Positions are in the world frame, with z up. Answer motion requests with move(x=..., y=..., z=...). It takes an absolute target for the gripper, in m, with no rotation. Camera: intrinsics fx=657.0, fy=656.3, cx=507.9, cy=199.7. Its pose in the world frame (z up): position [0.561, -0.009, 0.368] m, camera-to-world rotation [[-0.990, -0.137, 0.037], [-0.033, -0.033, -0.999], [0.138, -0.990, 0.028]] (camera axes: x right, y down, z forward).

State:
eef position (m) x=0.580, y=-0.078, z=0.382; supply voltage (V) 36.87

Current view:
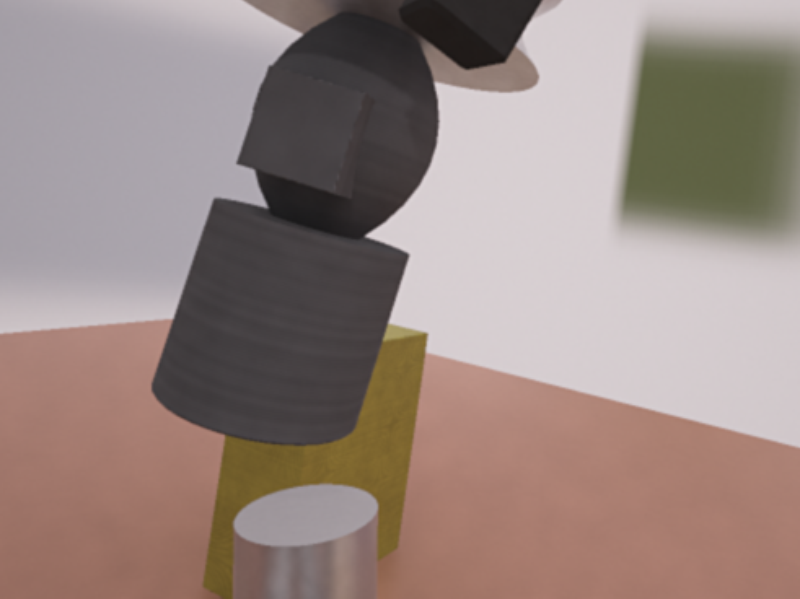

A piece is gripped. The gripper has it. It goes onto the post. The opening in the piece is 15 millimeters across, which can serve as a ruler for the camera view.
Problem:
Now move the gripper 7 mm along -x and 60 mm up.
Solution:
move(x=0.573, y=-0.078, z=0.442)
